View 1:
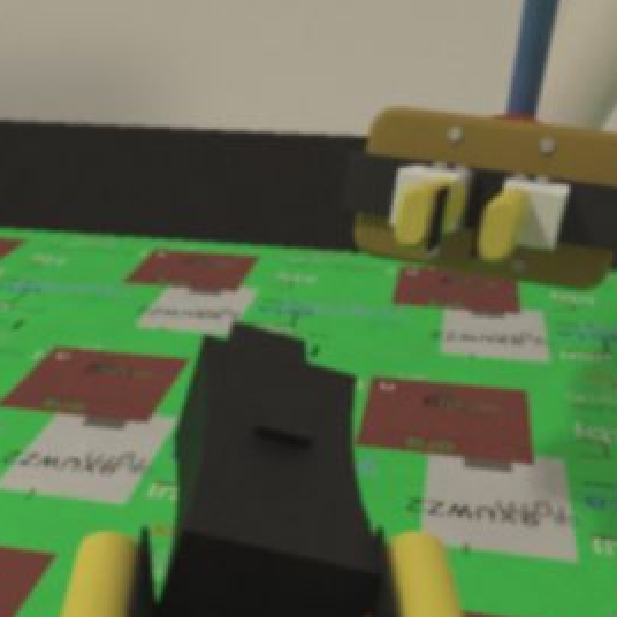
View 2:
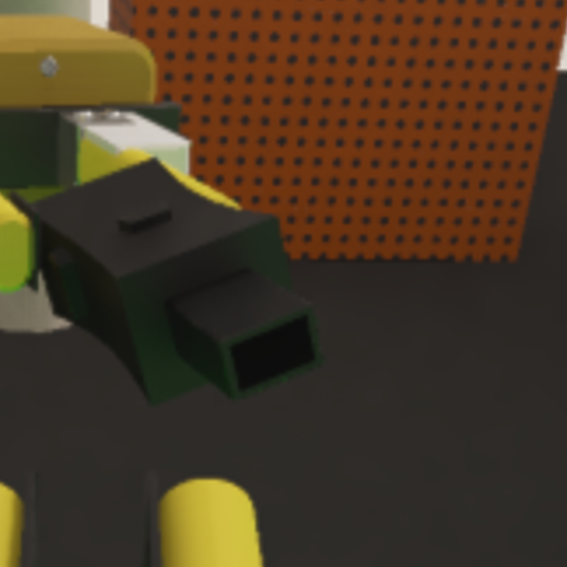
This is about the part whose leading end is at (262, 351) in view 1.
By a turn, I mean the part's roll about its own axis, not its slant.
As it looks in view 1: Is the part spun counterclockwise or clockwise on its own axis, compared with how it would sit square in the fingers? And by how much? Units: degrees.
Clockwise, 17°
